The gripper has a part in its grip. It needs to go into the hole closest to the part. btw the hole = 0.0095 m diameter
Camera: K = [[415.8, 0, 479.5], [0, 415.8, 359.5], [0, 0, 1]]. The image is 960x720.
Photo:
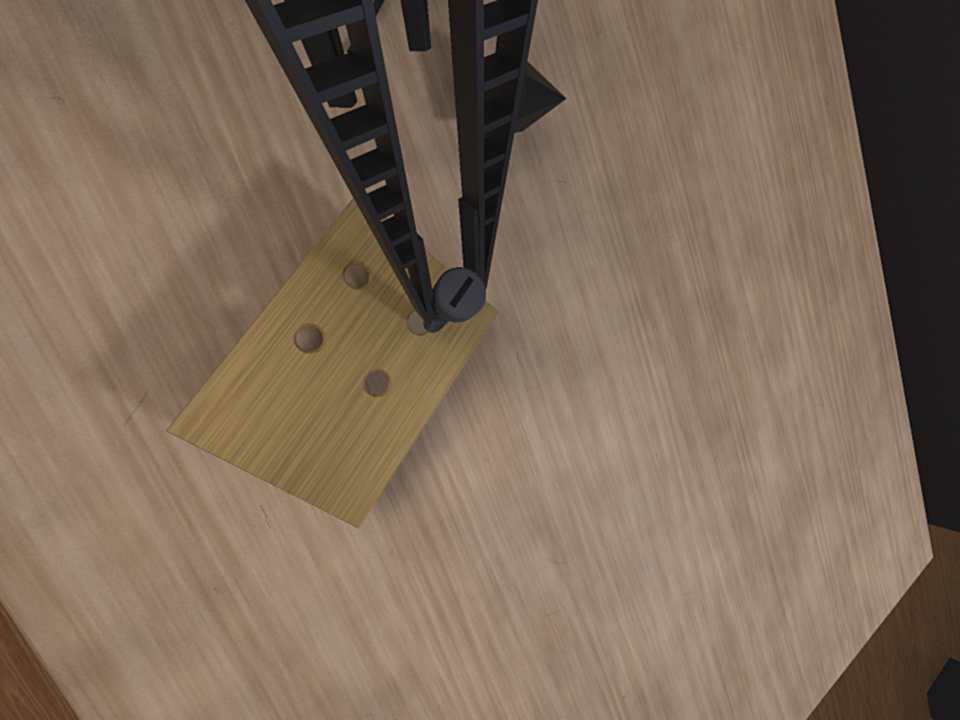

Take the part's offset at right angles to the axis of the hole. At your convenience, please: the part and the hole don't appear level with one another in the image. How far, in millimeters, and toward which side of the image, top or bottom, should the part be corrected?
Toward the top, 1.6 mm
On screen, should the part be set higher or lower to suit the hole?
higher
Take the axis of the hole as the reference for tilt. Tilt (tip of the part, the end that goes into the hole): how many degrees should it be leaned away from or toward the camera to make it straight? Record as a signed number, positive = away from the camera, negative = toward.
-7°
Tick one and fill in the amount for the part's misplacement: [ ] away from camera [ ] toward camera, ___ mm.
Away from camera, 2.9 mm
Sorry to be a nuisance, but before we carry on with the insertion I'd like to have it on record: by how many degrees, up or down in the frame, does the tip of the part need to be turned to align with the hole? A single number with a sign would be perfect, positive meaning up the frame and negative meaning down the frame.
+8°
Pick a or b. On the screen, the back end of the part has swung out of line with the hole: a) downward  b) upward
b
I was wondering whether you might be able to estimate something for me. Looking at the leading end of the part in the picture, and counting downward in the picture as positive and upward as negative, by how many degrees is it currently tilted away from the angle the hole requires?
+8°
